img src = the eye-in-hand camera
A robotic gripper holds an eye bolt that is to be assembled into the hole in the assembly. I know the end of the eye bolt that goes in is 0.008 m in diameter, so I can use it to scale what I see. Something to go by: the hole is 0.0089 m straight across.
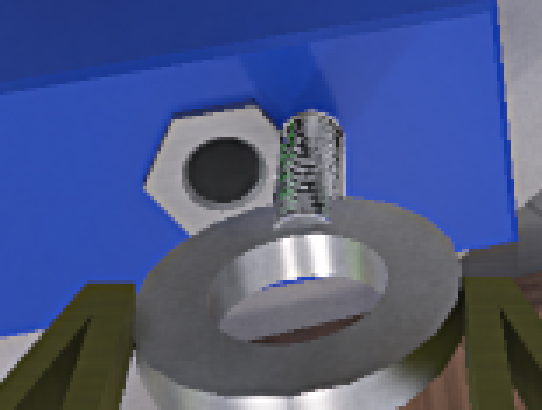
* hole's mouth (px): (224, 174)
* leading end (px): (312, 138)
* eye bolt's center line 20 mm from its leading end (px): (305, 230)
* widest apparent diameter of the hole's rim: 75 px
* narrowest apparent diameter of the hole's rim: 64 px
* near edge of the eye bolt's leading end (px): (309, 109)
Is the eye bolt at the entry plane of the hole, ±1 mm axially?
yes
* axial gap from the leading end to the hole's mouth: 1.0 mm
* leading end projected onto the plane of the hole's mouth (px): (311, 134)
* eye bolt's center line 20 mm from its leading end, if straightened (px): (330, 233)
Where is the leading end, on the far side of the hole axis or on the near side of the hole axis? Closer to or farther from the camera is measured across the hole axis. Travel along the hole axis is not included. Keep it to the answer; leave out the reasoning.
near side
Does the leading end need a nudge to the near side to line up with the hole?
no
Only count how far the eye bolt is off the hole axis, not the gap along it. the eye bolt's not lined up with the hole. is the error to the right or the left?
to the right
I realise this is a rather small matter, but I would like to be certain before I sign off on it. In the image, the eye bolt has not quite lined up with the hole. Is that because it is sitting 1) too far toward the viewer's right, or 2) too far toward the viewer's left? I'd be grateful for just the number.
1
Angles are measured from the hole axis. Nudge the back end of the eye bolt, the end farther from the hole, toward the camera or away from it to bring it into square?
Away from it
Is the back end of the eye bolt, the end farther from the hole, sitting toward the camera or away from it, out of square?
Toward the camera
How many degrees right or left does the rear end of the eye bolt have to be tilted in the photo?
7° right.
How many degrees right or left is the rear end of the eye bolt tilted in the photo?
7° left.
